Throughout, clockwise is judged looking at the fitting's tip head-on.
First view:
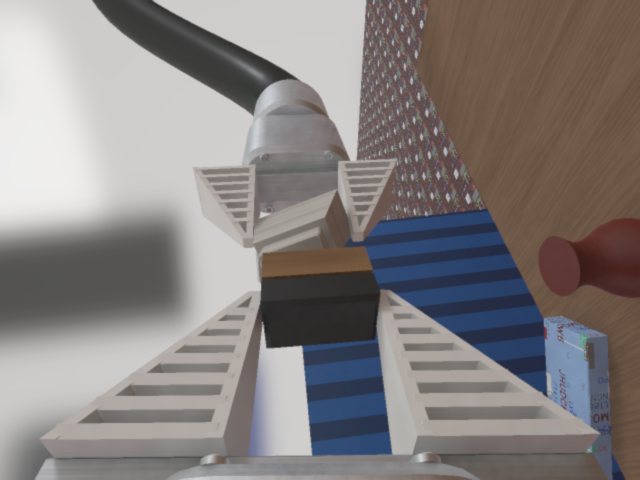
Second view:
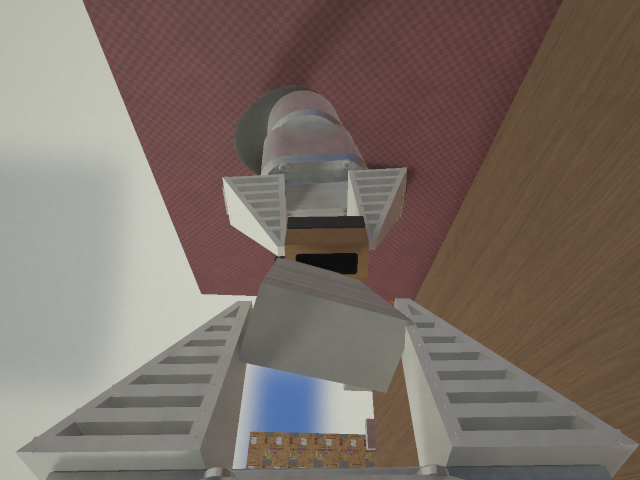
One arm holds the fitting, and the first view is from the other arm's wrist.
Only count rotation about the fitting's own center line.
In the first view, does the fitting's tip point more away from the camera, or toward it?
toward

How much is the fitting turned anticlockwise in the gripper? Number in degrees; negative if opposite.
19
